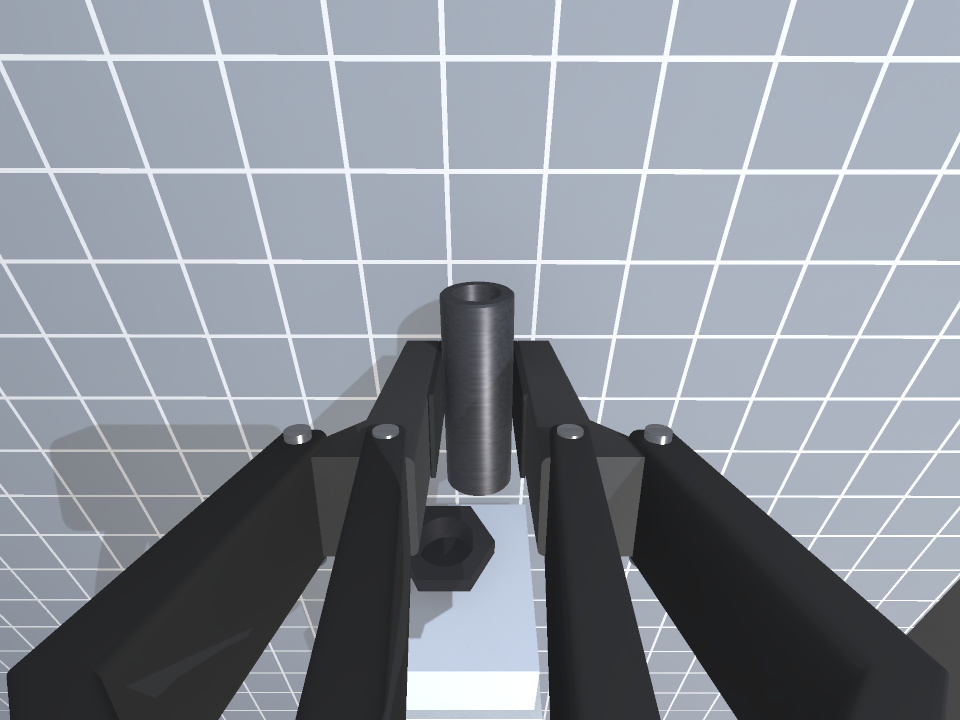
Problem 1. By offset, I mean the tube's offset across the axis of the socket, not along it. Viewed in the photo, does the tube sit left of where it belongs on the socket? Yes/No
No
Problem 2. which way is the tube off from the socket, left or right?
right
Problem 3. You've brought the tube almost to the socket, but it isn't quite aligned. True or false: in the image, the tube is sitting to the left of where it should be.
False
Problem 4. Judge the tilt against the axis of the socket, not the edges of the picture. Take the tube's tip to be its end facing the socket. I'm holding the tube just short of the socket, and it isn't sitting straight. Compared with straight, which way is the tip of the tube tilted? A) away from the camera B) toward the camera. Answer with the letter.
B
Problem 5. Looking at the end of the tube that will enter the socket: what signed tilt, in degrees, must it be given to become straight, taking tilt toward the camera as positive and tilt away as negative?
-10°
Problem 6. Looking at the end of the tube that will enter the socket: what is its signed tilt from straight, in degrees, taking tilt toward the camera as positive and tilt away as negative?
10°
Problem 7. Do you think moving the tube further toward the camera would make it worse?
Yes
